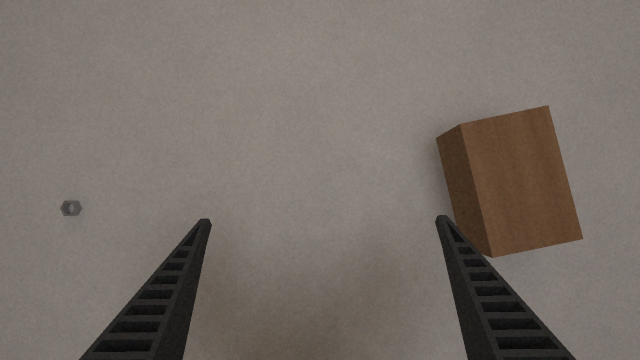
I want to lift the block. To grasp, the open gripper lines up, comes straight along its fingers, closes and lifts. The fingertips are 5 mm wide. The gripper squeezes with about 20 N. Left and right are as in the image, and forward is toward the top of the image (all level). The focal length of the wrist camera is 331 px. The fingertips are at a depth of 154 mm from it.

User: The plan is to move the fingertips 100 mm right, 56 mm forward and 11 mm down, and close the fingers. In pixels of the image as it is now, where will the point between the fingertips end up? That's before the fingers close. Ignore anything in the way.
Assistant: [520, 108]

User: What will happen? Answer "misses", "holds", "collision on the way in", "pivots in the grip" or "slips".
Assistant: misses

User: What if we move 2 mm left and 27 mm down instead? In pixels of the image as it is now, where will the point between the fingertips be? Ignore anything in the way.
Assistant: [318, 217]

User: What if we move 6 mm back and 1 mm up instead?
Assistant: [322, 232]

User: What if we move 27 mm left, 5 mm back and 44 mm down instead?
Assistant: [278, 224]

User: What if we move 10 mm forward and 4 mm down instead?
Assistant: [322, 199]

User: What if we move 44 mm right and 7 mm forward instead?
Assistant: [416, 204]

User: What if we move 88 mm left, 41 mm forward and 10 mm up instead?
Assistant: [125, 129]

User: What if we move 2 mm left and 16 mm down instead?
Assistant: [318, 218]
